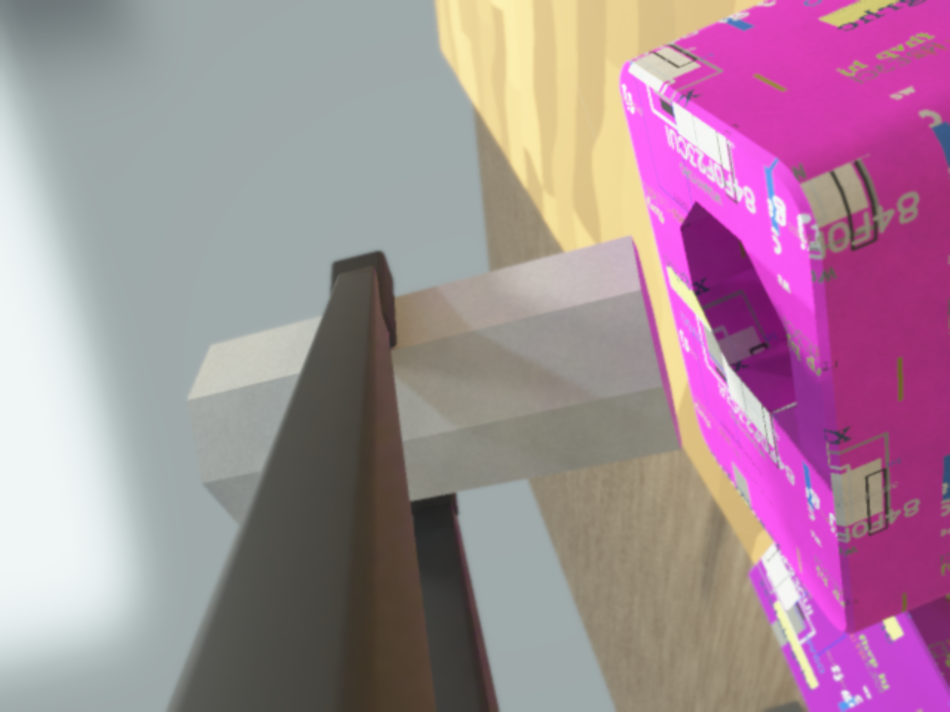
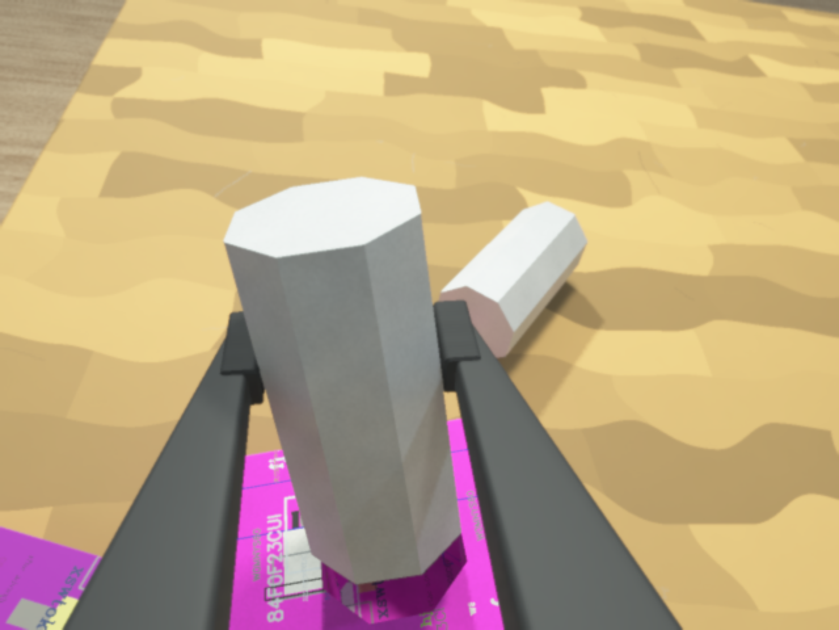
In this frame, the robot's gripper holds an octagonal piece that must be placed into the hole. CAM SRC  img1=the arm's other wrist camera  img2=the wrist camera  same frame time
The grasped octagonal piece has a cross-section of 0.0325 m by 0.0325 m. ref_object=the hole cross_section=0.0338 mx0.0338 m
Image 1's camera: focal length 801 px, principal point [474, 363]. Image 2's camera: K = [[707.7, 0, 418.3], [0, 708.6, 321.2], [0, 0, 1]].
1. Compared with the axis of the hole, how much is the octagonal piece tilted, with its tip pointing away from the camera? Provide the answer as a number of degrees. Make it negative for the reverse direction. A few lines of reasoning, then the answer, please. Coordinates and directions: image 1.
If it were straight, the octagonal piece would be seen about 79° from end-on
It's seen about 92° from end-on
Its rear end leans 92 - 79 = 13° farther from the camera, so its tip points closer to the camera
So: -13
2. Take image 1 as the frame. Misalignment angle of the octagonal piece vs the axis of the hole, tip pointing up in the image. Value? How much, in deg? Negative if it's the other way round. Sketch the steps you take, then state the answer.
Tip at [657, 343]
50 mm back along its center line: [365, 409]
If it were straight, that would be at [362, 469]
The difference has a component of 56.8 px up in the image
At about 6.1 px/mm, that's 56.8 / 6.1 = 9.3 mm
Its rear end leans asin(9.3 / 50) = 11° that way, so its tip points down in the image
So: -11
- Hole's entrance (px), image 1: [733, 310]
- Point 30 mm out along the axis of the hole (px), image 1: [555, 387]
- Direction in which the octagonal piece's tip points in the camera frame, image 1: [0.94, -0.22, -0.26]
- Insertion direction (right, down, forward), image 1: [0.92, -0.40, -0.02]
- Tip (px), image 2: [385, 520]
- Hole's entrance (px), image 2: [391, 546]
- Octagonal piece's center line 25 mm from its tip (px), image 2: [367, 432]
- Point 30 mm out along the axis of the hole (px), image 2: [376, 480]
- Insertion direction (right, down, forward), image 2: [0.08, 0.68, 0.73]
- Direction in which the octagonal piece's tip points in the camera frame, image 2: [0.12, 0.86, 0.49]
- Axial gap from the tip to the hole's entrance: 12.8 mm
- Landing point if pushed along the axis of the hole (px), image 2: [391, 546]
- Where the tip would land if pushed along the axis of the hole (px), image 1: [733, 310]
